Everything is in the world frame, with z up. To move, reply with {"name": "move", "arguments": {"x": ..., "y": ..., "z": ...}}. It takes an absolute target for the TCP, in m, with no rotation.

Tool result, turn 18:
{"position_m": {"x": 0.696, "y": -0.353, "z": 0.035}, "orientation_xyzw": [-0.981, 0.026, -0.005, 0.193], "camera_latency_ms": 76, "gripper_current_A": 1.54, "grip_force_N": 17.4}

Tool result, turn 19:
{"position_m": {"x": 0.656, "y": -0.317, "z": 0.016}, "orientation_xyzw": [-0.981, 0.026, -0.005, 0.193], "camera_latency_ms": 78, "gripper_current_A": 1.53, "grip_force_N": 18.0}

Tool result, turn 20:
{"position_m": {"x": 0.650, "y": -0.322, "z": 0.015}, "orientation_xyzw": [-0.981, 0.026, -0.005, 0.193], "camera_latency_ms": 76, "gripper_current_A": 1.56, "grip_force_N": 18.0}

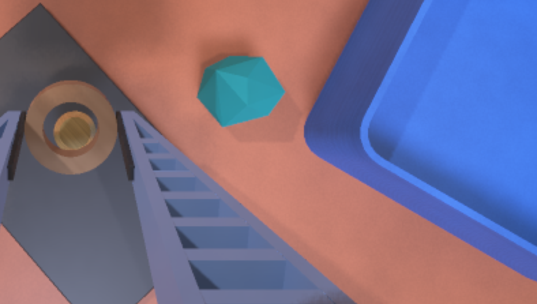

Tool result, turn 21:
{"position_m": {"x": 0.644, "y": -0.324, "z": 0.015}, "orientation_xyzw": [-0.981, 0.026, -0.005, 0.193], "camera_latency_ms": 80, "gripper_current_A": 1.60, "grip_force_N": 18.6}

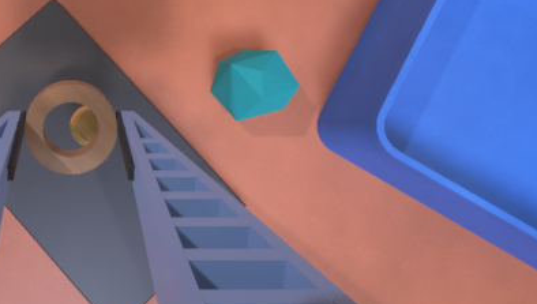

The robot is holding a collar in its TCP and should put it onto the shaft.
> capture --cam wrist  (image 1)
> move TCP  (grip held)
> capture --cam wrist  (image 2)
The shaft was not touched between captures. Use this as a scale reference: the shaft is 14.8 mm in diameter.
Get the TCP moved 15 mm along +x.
{"name": "move", "arguments": {"x": 0.659, "y": -0.324, "z": 0.015}}
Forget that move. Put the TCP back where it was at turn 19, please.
{"name": "move", "arguments": {"x": 0.656, "y": -0.317, "z": 0.016}}
